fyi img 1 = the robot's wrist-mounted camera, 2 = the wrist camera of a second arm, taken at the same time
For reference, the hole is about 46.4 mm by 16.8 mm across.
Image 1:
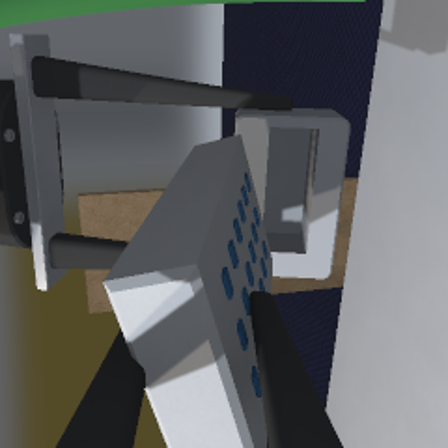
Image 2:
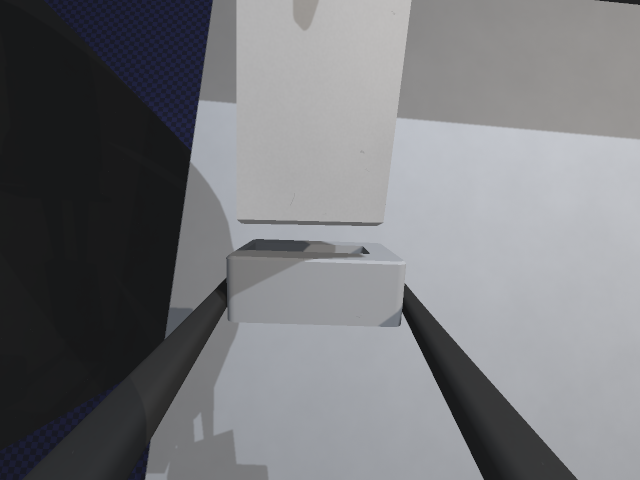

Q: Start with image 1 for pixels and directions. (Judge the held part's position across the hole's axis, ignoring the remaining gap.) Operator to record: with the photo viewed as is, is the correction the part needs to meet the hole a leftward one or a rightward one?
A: Rightward
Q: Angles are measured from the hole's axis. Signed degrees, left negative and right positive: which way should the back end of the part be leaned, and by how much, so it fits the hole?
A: +4°
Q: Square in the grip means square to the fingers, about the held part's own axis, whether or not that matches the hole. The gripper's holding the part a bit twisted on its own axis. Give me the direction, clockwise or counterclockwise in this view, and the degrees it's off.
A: Counterclockwise, 17°
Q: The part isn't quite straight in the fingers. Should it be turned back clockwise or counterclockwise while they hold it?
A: It should be turned back clockwise, 17 degrees.
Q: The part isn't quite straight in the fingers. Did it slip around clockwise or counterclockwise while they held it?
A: It slipped around counterclockwise, 17 degrees.
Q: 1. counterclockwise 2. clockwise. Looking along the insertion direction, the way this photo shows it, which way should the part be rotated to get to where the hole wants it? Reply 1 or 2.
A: 2
